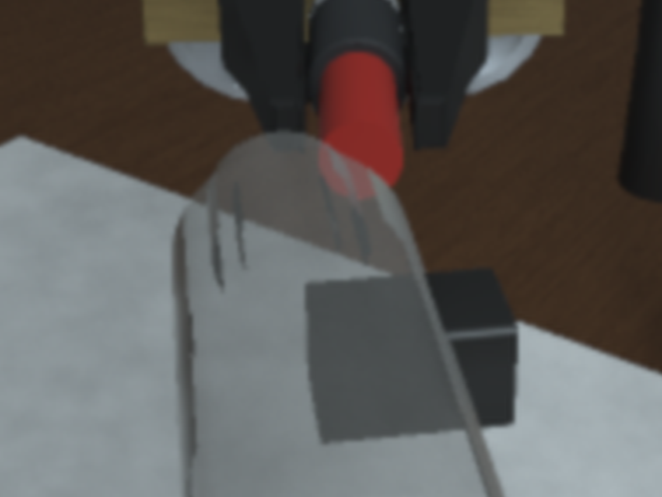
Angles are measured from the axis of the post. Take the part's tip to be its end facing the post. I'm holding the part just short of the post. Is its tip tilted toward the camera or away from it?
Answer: Toward the camera.
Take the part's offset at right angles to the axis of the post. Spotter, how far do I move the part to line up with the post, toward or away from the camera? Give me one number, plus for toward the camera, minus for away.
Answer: +1 mm
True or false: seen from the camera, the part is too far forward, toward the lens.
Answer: False
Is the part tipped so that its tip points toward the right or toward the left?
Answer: Its tip points toward the left.
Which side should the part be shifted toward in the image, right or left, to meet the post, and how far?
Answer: Right, 12 mm
